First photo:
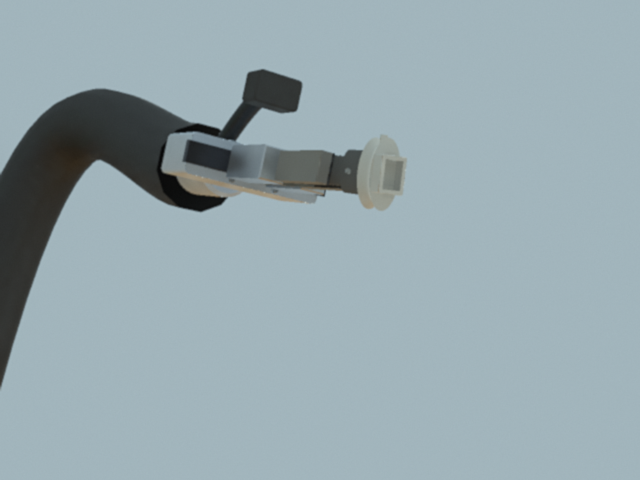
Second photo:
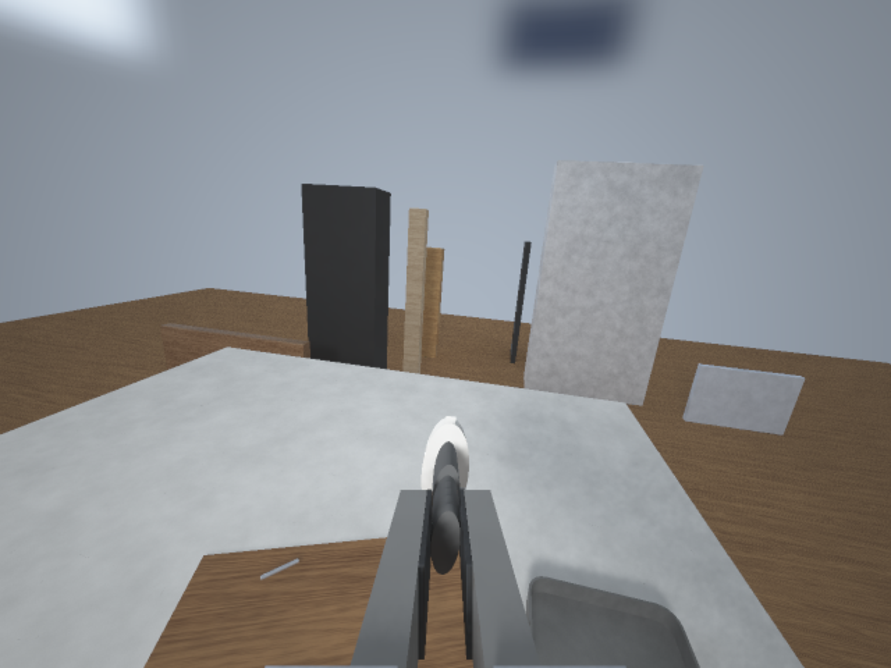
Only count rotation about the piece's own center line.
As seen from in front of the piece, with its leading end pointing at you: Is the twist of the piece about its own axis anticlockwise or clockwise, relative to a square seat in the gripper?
anticlockwise

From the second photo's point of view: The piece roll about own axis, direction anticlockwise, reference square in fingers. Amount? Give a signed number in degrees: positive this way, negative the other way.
-7

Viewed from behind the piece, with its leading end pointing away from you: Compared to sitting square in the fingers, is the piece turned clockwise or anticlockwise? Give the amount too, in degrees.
7° clockwise

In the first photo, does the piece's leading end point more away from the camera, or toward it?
toward

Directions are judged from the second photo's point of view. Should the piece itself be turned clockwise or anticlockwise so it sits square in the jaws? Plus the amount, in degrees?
7° anticlockwise
